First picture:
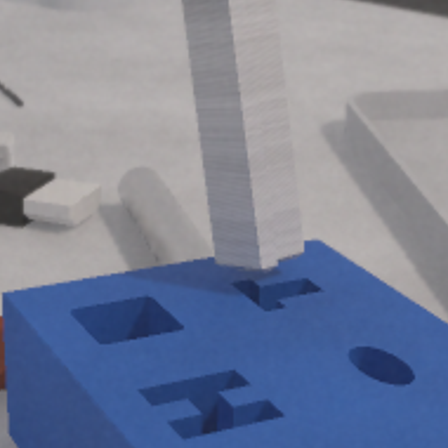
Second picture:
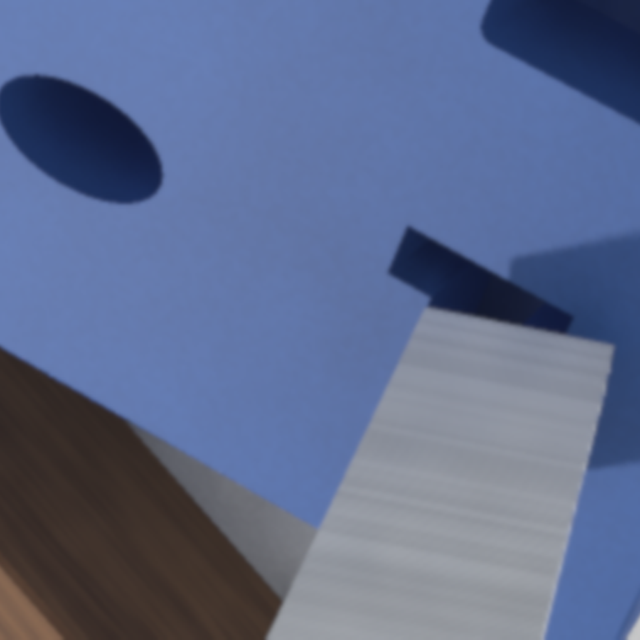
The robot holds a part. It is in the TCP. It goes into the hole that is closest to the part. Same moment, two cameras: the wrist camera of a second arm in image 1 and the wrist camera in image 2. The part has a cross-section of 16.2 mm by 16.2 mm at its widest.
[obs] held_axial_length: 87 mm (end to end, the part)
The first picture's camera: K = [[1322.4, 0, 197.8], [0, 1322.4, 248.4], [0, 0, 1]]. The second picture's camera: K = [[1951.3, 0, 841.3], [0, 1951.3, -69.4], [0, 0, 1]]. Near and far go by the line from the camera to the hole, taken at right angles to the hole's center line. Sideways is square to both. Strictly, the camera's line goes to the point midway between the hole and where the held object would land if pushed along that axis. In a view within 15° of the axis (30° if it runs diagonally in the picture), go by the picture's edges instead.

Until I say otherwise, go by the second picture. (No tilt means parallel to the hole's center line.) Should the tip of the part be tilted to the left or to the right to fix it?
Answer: The tip should be tilted to the right.

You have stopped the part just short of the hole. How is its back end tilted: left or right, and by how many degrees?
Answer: Right, 12°

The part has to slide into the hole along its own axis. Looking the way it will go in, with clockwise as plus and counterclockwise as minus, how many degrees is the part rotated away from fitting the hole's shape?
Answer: -12°

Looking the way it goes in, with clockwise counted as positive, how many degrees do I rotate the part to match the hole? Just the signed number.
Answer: +12

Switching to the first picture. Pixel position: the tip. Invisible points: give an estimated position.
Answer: (267, 263)

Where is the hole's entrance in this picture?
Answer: (281, 290)

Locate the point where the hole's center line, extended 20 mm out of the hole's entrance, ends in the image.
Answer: (284, 204)

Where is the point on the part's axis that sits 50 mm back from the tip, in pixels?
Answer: (239, 35)

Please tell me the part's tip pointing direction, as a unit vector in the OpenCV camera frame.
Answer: [0.13, 0.97, 0.18]

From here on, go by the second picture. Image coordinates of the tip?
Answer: (505, 405)

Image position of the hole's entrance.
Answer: (455, 349)

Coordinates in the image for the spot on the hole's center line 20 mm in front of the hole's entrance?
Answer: (349, 448)

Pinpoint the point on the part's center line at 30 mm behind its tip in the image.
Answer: (434, 609)

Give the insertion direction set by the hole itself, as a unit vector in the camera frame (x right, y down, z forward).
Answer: [0.22, -0.19, 0.96]

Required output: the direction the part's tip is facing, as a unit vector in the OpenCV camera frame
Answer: [0.00, -0.25, 0.97]

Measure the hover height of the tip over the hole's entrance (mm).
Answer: 4 mm

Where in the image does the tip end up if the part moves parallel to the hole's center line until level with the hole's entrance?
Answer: (522, 386)

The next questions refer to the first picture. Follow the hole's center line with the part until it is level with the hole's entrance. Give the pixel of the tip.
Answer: (266, 279)

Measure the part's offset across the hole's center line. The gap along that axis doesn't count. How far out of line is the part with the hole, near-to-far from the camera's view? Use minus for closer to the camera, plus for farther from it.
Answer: +6 mm
